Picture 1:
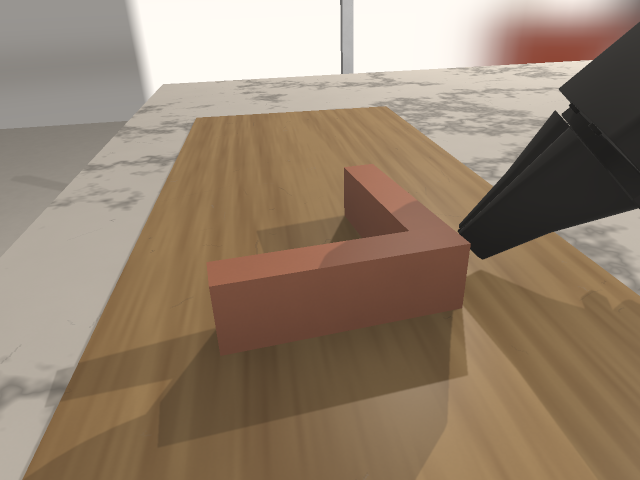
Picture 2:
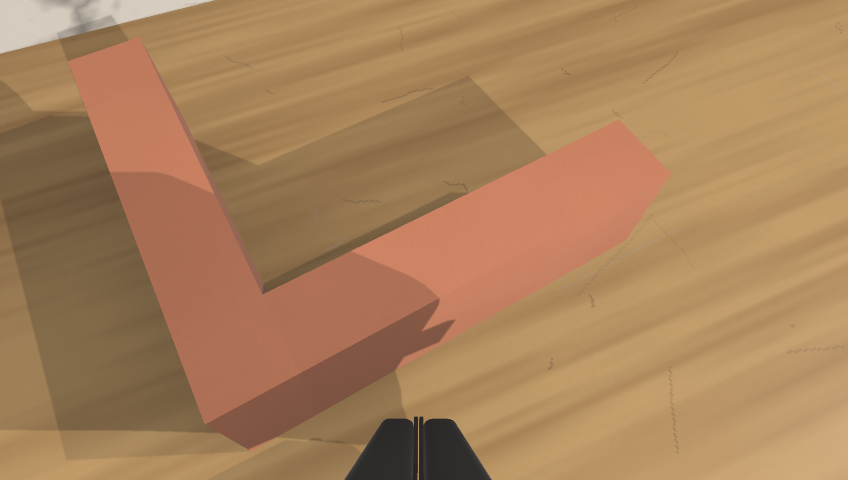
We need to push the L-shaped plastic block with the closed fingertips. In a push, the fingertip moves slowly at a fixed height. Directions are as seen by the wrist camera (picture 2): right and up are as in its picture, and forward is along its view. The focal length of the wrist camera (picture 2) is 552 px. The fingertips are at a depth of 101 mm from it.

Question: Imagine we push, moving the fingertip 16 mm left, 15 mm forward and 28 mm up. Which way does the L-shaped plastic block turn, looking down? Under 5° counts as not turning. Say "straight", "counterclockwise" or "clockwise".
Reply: straight

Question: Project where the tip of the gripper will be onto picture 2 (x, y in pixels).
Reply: [345, 293]

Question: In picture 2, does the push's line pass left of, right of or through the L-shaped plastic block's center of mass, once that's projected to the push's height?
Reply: Through it
